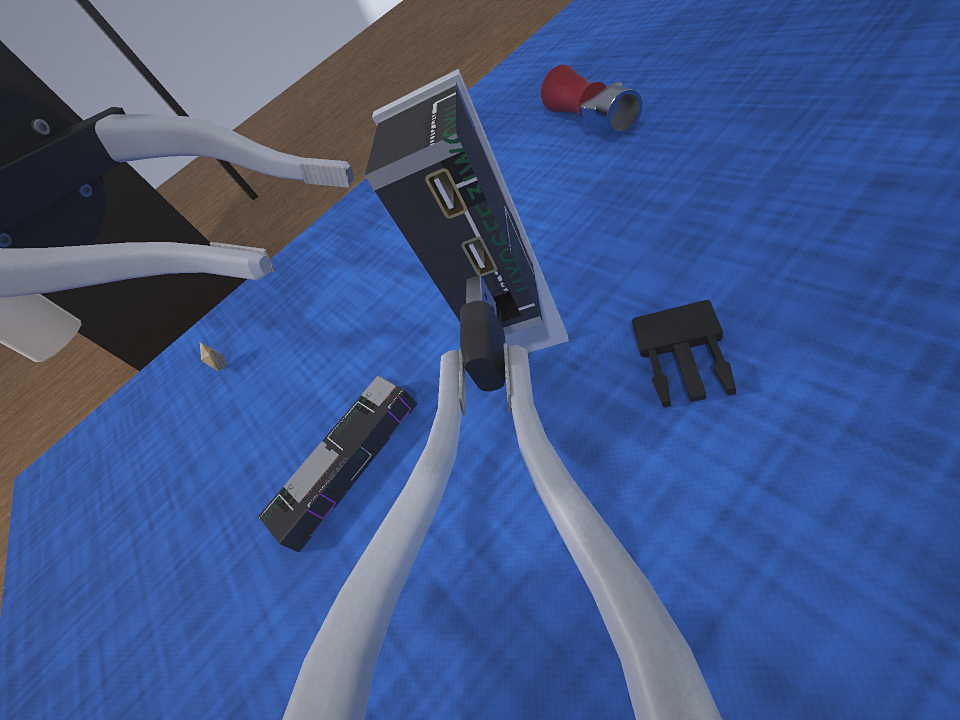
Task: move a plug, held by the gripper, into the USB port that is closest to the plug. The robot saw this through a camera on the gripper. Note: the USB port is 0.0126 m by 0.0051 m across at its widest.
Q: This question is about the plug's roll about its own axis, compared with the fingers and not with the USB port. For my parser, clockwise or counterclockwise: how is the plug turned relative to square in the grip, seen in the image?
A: counterclockwise
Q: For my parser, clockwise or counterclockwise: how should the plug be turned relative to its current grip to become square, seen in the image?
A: clockwise
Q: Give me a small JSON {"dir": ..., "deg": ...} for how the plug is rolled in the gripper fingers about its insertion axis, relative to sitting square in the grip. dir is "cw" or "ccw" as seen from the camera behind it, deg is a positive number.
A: {"dir": "ccw", "deg": 17}
